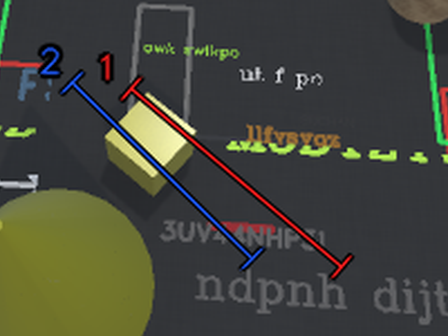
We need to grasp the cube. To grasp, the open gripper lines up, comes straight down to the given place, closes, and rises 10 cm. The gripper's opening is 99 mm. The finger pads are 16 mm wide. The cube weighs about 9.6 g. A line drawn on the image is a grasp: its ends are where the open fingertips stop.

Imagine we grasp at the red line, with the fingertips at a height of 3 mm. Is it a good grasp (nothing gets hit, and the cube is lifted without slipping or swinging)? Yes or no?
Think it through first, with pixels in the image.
Open fingertips: [131, 88] and [341, 266]
Way in: clear.
The fingers overlap it by 19 mm from their tips.
They meet a corner or a slope.
That's too steep for friction to hold.
Answer: No
